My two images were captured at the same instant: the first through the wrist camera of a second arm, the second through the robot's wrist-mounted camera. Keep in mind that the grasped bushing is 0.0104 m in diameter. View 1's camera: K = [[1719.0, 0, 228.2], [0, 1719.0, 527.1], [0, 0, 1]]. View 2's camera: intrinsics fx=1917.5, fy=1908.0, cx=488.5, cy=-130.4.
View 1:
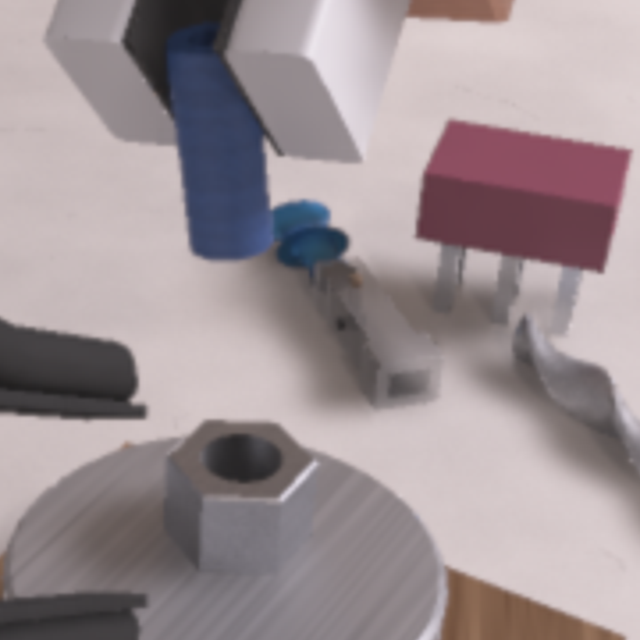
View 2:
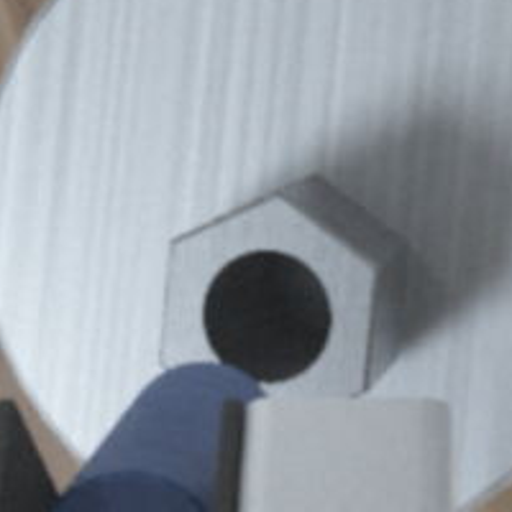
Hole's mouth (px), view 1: (242, 457)
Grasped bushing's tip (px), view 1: (231, 242)
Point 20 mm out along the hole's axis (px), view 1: (249, 330)
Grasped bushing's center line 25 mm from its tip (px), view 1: (210, 45)
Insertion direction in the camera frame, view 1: [-0.04, 0.78, 0.63]
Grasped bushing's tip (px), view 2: (202, 441)
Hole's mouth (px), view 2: (266, 316)
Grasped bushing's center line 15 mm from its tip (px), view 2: (163, 510)
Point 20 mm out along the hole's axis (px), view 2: (192, 371)
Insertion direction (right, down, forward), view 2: [0.15, 0.04, 0.99]
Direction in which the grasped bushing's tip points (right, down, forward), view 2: [0.00, 0.04, 1.00]
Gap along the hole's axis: 30 mm
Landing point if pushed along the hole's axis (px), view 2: (314, 344)
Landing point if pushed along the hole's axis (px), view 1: (221, 441)
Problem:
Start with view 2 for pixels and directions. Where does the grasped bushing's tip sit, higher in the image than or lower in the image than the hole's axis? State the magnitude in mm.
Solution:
Lower, 2 mm
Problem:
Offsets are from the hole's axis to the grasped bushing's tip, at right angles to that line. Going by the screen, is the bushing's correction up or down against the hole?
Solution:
The correction is up on the screen.
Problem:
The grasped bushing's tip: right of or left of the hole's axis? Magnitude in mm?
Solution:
Right, 4 mm
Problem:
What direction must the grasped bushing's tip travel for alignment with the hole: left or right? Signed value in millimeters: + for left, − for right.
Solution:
4
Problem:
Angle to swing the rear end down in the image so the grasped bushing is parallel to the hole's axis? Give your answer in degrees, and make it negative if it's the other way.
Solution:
0
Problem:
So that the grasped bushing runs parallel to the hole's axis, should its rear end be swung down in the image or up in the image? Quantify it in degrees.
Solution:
0 degrees
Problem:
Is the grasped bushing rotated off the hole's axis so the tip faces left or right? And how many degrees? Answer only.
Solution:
Left, 9 degrees
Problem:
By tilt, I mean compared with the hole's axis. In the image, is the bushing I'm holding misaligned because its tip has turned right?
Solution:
No
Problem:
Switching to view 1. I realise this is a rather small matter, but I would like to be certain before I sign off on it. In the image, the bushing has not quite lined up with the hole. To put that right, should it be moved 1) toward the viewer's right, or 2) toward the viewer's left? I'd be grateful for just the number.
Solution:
1
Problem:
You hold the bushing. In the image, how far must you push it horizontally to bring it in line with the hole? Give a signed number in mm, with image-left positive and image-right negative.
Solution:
-3 mm
